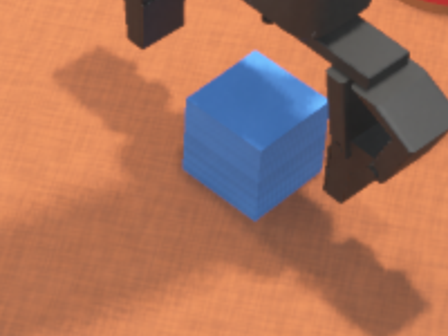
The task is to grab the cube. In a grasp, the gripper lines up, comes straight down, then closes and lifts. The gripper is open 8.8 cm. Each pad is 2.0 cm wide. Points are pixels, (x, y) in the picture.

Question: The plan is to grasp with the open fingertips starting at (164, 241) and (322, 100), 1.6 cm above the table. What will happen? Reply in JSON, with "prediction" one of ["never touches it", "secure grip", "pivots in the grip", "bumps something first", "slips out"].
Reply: {"prediction": "secure grip"}
